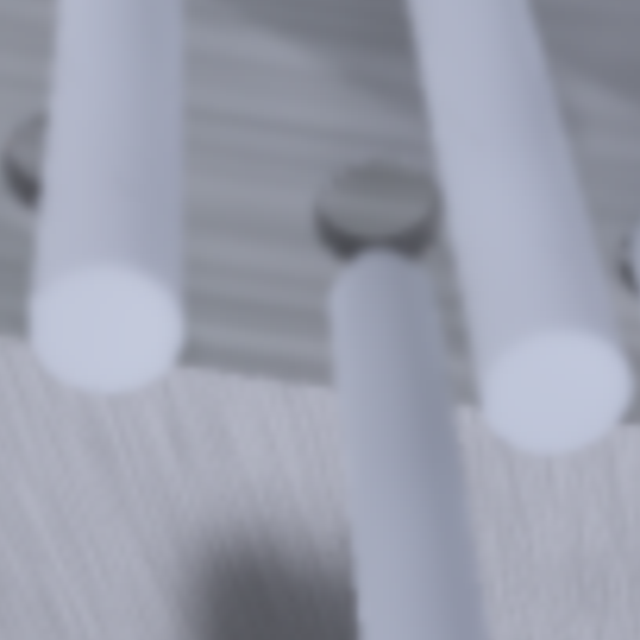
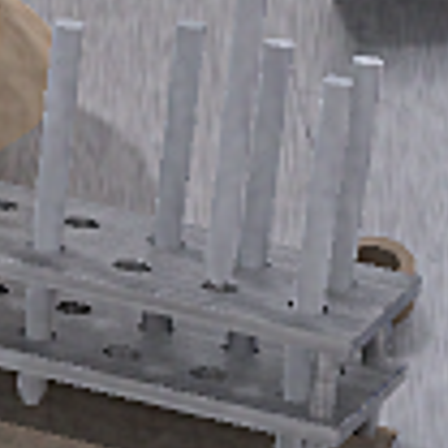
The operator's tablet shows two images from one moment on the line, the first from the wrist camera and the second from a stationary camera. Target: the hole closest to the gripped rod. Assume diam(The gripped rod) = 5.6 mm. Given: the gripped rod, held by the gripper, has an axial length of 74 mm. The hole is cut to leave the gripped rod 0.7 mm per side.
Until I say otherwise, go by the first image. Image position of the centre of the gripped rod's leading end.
(378, 269)

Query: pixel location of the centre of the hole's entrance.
(380, 216)

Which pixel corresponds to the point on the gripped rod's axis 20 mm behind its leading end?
(405, 483)

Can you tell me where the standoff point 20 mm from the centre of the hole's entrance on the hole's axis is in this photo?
(408, 424)

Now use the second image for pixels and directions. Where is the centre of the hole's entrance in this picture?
(219, 286)

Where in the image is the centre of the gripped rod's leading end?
(217, 283)

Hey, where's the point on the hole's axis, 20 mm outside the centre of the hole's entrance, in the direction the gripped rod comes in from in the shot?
(232, 181)

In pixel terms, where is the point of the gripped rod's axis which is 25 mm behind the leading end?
(233, 151)

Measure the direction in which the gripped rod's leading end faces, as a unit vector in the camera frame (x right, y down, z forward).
[-0.12, 0.92, 0.38]

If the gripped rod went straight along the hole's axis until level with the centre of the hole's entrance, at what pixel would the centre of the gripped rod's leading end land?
(216, 290)

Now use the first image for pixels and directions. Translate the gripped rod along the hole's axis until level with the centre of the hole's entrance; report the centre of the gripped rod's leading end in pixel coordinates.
(376, 256)

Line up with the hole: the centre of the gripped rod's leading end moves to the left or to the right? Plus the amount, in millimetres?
0.5 mm right

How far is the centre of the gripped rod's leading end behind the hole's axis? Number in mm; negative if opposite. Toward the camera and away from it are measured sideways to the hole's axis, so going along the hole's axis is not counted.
2.5
